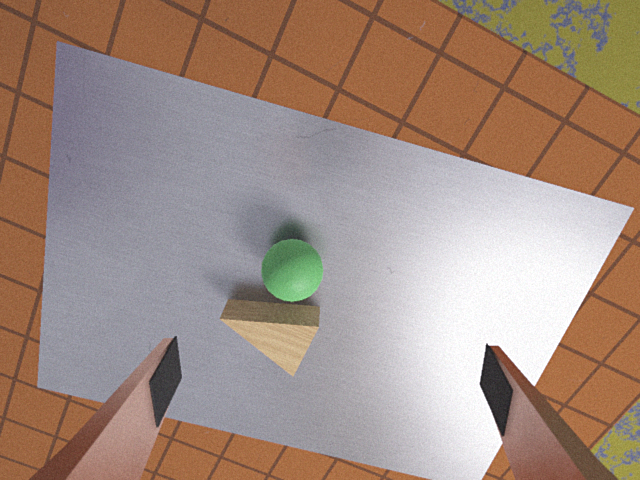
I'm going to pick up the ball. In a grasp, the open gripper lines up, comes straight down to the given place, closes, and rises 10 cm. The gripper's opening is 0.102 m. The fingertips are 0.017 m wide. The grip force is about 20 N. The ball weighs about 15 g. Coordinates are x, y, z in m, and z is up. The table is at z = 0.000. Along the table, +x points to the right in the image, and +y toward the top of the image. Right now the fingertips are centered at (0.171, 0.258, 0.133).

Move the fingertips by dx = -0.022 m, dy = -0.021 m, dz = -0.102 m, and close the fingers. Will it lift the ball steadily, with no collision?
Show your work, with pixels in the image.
Open fingertips: (201, 278) and (382, 281)
Their height above the table: 0.031 m
Way in: clear.
The fingers overlap it by 0.005 m from their tips.
They meet a corner or a slope.
That's too steep for friction to hold.
Answer: No
